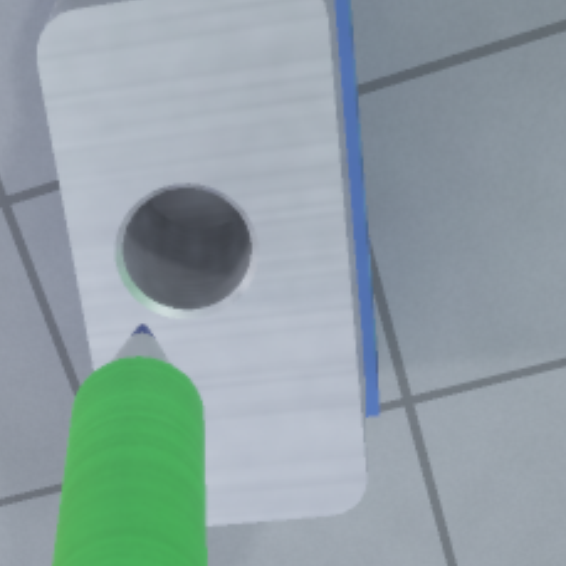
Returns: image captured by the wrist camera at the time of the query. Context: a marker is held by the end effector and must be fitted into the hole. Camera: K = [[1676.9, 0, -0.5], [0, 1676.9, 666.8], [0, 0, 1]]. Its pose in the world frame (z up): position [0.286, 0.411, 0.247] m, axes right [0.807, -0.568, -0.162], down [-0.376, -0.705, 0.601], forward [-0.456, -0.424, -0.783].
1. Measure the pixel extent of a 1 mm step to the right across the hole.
8.1
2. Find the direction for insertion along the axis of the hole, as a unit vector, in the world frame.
[0.00, 0.00, -1.00]
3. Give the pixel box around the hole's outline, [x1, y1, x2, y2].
[121, 190, 251, 312]
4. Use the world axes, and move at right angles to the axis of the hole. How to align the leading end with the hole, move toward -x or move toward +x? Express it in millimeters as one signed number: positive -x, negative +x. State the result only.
-8
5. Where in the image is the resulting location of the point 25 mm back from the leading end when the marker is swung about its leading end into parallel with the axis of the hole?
(121, 429)
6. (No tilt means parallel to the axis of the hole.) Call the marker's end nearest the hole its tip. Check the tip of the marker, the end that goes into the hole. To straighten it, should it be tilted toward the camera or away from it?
Toward the camera
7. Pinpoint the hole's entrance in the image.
(186, 253)
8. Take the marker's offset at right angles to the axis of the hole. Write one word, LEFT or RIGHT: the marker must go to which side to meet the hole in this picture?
RIGHT
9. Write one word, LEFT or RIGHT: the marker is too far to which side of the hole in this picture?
LEFT
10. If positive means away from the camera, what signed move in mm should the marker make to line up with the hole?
-8 mm
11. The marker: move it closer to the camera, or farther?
Closer
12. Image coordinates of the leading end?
(142, 329)
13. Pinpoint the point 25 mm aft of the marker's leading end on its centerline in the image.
(137, 419)
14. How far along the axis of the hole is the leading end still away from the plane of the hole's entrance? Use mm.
8 mm
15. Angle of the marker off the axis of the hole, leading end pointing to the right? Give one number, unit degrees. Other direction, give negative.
-4
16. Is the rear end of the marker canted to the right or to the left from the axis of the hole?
right
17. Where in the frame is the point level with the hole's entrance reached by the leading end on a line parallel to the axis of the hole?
(148, 303)
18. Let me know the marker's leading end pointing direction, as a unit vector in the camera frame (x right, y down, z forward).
[0.09, -0.56, 0.82]
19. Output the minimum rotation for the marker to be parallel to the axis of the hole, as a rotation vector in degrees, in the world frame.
[0, -5, 0]
